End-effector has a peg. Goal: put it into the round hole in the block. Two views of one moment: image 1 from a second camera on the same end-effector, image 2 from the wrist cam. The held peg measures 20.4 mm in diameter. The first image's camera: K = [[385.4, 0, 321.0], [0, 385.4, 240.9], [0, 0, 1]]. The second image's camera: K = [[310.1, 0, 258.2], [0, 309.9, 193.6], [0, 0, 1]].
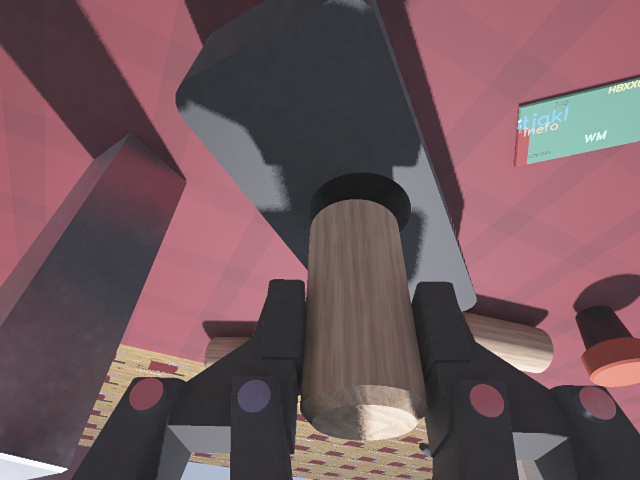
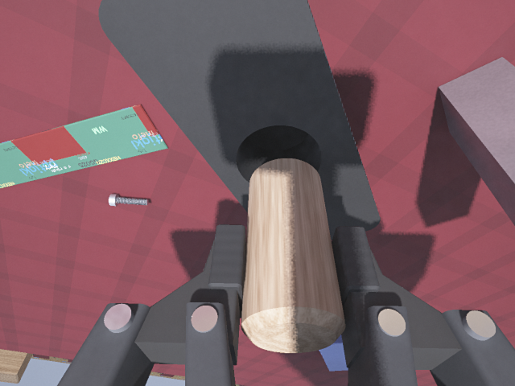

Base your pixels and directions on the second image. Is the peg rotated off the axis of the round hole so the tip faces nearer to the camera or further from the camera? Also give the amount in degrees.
0°

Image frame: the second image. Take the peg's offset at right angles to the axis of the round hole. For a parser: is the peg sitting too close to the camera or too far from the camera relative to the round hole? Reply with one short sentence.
It is too far from the camera.

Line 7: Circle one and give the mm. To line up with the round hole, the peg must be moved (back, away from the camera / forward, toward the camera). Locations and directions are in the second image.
Forward, toward the camera, 2.0 mm

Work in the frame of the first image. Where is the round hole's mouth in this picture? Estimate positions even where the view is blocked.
(359, 214)

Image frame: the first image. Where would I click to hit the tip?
(353, 226)

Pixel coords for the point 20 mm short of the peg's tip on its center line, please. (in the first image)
(357, 296)

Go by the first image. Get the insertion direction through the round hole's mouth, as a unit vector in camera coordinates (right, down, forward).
[0.02, -0.73, 0.68]

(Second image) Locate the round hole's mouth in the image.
(278, 161)

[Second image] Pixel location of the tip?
(284, 180)

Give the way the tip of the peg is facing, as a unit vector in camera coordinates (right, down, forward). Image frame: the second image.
[0.02, -0.72, 0.69]

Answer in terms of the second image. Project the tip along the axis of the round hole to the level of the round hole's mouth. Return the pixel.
(283, 166)

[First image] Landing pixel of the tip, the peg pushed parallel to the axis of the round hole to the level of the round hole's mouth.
(352, 208)
